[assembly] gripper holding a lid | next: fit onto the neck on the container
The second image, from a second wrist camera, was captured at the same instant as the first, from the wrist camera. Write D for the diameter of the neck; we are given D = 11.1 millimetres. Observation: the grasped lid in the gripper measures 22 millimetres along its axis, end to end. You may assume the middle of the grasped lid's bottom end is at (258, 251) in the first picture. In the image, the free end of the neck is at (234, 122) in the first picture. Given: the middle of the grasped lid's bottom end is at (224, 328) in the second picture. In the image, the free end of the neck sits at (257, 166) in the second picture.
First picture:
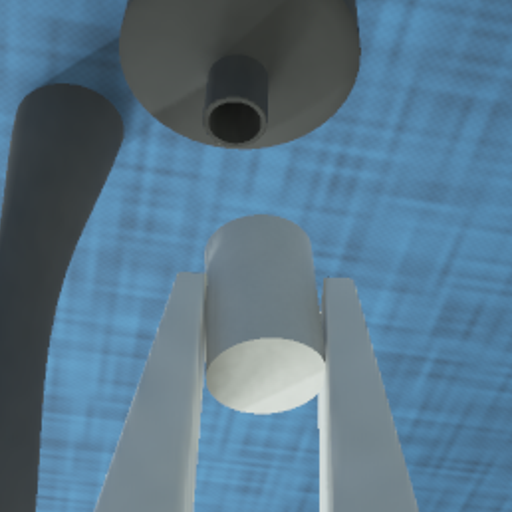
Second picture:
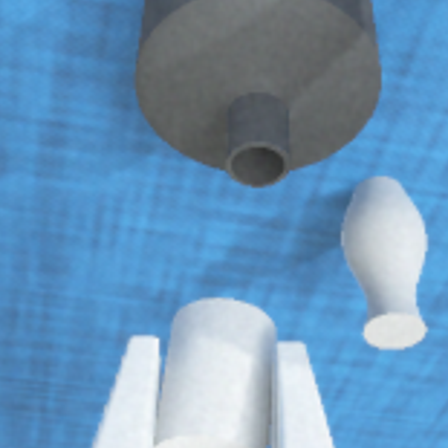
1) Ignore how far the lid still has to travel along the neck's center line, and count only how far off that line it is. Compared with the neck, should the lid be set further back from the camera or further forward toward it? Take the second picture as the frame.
Further forward

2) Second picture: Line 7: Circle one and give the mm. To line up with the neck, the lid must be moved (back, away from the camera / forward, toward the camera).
Forward, toward the camera, 2 mm

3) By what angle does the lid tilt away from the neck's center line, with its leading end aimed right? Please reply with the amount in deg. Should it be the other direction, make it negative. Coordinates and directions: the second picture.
+4

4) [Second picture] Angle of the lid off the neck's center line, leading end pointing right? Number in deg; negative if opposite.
+4

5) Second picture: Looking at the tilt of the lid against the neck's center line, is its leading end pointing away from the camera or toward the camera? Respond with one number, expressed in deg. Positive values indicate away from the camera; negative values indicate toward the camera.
0
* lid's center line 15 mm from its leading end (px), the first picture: (263, 334)
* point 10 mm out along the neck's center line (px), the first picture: (231, 161)
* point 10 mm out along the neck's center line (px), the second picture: (258, 210)
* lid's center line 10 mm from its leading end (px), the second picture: (217, 387)
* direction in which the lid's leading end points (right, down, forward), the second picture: [0.09, -0.72, 0.69]
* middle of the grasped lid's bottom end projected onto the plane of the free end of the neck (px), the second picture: (228, 172)
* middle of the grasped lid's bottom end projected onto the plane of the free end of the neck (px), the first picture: (263, 115)
